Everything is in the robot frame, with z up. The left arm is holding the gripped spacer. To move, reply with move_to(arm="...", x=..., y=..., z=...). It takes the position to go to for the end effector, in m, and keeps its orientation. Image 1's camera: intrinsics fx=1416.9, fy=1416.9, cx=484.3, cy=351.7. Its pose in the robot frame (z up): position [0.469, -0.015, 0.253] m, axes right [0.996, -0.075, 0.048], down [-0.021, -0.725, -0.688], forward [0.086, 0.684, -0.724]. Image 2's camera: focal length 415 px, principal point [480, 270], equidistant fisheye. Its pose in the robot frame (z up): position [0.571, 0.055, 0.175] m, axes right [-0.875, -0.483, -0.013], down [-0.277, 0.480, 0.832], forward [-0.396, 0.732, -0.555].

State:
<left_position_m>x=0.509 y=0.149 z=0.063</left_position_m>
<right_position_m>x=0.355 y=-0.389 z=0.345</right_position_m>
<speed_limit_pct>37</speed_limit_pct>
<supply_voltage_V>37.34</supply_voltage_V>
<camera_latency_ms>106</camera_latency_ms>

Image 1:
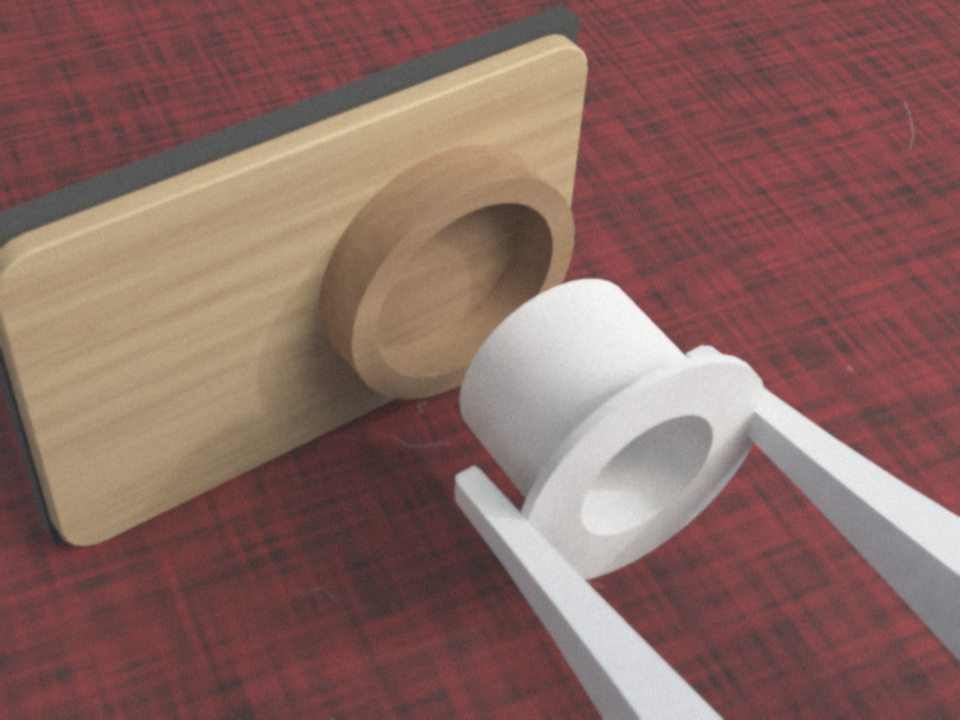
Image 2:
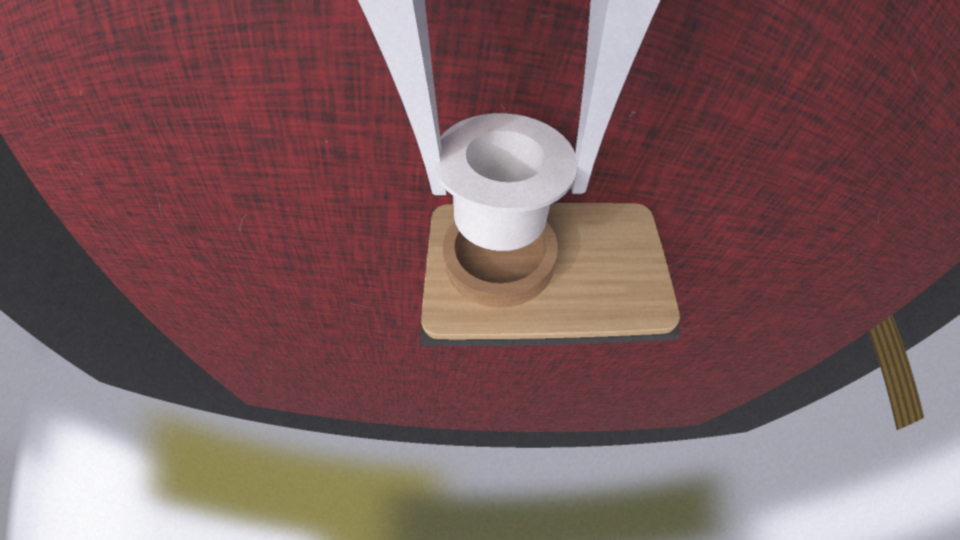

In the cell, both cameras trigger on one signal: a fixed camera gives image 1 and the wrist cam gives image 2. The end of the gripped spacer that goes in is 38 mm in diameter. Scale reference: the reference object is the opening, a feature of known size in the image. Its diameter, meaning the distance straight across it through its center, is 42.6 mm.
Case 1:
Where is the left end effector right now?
x=0.509 y=0.149 z=0.063
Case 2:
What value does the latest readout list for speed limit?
37%
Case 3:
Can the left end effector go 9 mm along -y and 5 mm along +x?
move_to(arm="left", x=0.514, y=0.140, z=0.063)
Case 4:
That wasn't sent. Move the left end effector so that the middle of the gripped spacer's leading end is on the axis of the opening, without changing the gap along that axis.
move_to(arm="left", x=0.509, y=0.149, z=0.060)
